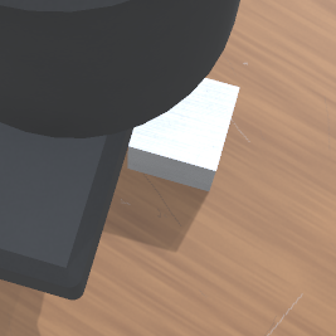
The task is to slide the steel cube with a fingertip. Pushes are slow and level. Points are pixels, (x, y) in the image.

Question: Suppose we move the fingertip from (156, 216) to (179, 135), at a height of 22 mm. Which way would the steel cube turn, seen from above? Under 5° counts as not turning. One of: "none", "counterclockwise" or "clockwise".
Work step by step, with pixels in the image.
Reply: In the image, it goes mostly up.
The center of mass is at (182, 129). Projected to the push's height, it's at (183, 120).
The push's line passes through the center of mass.
Pushing up, through the center of mass, slides it with almost no turn.
Answer: none
